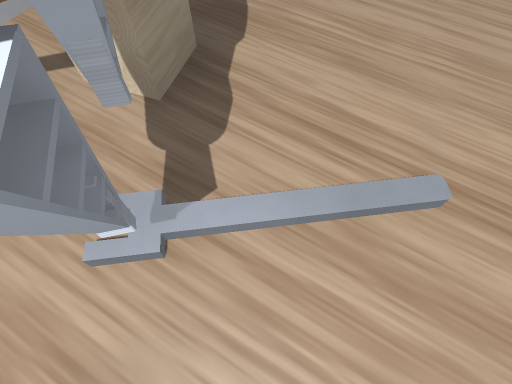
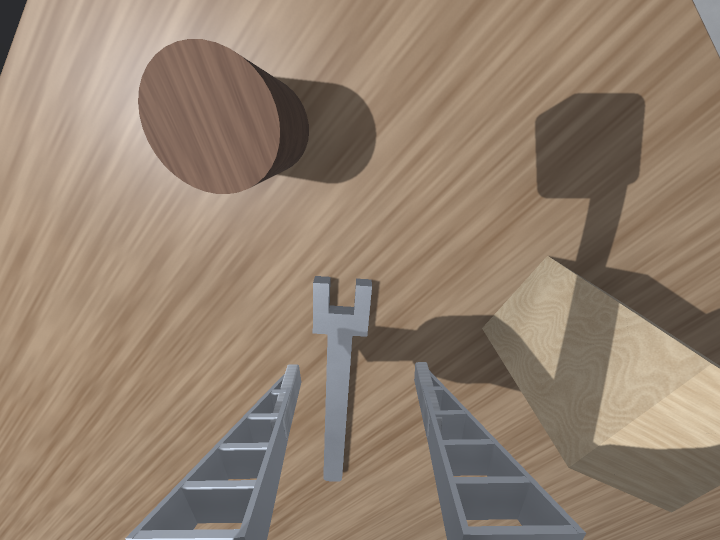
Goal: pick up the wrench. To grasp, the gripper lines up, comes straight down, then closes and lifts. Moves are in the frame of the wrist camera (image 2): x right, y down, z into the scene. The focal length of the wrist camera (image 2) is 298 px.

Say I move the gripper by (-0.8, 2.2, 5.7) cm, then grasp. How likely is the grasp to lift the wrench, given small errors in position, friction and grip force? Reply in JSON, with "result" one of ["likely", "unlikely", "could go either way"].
{"result": "could go either way"}
